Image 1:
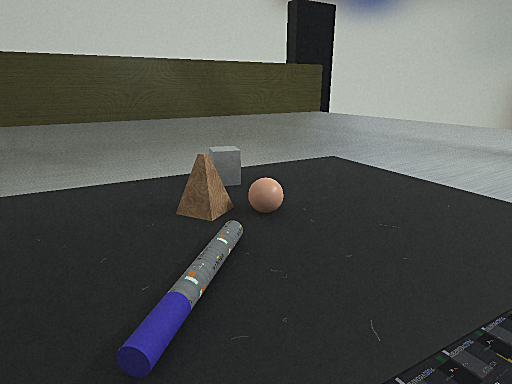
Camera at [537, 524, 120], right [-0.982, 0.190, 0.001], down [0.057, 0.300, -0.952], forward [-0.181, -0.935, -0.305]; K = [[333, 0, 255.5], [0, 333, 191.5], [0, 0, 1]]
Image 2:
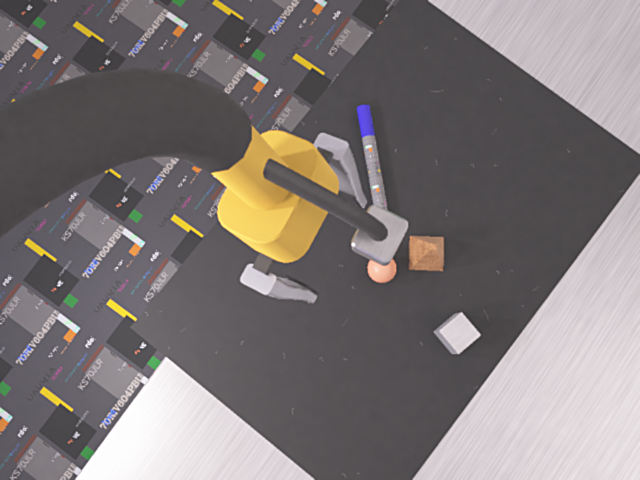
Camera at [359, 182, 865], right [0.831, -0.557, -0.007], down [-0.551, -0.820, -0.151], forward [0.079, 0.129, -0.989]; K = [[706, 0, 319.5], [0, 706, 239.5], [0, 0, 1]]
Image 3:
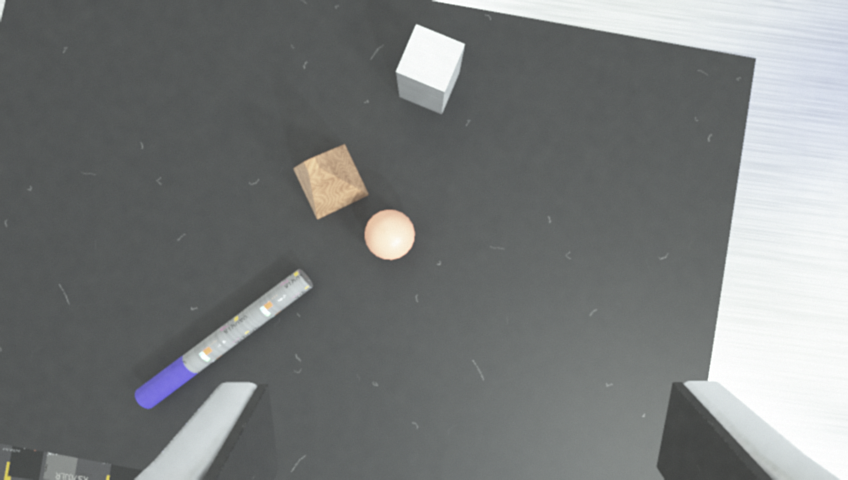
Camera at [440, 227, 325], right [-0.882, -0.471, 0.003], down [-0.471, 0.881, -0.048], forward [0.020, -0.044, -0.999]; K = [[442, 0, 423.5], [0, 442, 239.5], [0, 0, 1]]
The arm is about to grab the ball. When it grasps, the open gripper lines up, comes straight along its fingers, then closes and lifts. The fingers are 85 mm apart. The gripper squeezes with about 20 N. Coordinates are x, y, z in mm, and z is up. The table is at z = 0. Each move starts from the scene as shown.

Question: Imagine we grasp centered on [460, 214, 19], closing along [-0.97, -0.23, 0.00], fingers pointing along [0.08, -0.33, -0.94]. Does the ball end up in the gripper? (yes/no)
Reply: yes

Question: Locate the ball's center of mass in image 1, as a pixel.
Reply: [265, 195]

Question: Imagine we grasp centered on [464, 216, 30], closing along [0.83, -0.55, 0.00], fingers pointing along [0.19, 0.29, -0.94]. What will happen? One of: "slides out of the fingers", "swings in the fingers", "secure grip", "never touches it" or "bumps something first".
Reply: slides out of the fingers

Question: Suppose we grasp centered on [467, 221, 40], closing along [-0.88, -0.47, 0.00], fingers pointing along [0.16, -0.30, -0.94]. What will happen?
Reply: The fingers miss it, and close on air.

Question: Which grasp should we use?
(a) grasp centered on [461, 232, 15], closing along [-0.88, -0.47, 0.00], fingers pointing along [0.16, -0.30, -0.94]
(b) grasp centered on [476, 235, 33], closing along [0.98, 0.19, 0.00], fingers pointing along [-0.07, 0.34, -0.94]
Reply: (a)

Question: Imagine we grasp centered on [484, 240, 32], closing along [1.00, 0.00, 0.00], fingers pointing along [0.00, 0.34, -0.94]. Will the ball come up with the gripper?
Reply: No.

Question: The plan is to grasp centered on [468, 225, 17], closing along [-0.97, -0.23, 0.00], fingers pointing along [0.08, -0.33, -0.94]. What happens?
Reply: It's held firmly, and lifts cleanly.

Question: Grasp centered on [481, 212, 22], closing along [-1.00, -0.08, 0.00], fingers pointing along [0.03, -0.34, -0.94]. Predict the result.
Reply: A finger hits the wooden pyramid on the way in.
